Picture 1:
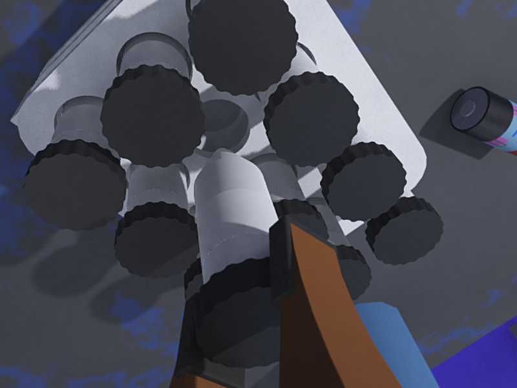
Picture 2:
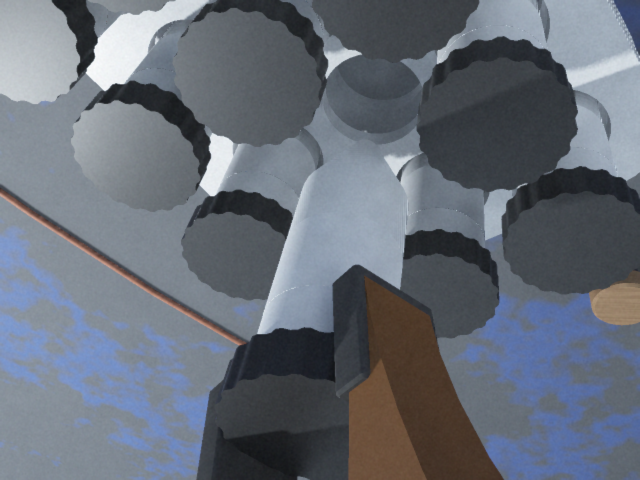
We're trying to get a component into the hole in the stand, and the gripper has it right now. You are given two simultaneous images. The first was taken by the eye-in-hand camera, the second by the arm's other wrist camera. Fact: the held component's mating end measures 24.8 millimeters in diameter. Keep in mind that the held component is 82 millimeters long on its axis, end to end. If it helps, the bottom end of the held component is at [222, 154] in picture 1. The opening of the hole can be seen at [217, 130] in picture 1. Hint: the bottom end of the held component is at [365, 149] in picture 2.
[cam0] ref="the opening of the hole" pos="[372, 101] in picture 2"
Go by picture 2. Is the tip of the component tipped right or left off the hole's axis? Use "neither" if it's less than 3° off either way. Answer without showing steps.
neither
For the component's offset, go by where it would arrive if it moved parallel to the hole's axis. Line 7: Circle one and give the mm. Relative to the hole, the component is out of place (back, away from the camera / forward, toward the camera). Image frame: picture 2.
Back, away from the camera, 1.1 mm
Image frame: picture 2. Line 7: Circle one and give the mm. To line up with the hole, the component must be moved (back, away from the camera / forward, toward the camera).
Forward, toward the camera, 1.1 mm
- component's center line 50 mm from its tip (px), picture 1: [241, 241]
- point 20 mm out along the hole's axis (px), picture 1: [223, 154]
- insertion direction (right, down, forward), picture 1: [-0.18, -0.58, 0.79]
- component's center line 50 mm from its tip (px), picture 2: [336, 291]
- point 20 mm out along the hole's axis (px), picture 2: [364, 140]
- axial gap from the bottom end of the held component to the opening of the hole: 22.3 mm
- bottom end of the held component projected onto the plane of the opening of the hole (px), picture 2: [374, 105]
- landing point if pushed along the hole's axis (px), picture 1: [216, 128]
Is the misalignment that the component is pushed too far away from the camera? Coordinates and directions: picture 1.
No
